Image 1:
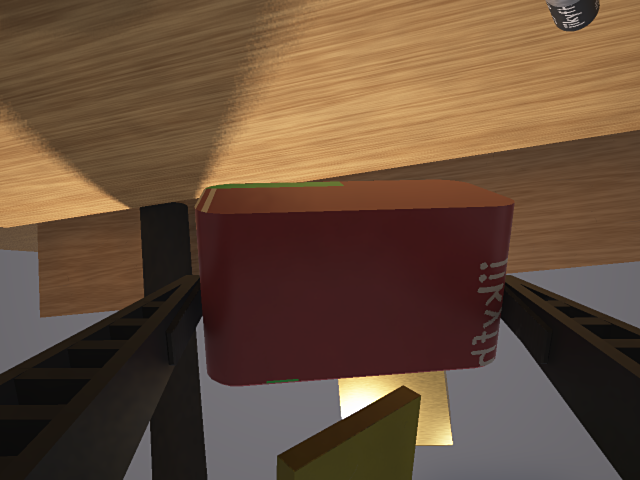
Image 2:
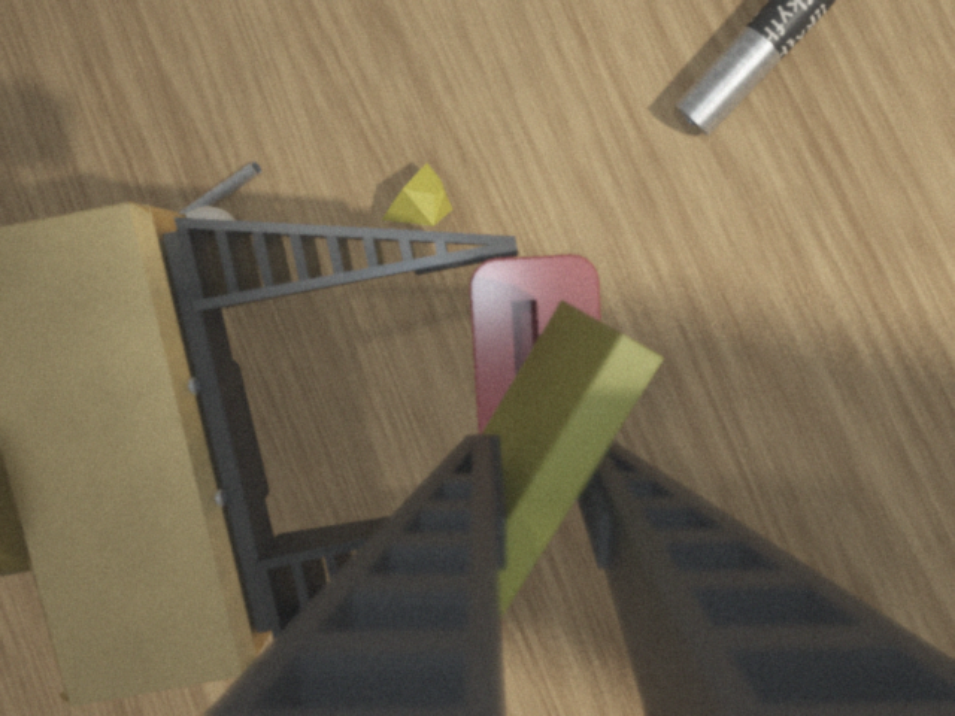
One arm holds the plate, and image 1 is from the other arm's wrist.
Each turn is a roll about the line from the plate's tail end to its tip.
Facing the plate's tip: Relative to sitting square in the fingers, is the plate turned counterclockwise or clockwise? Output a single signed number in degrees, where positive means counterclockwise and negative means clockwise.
+31

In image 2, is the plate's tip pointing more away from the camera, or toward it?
away

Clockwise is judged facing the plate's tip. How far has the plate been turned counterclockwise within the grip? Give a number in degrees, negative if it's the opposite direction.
+31

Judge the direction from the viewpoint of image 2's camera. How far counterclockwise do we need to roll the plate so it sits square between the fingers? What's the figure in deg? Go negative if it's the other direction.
+31
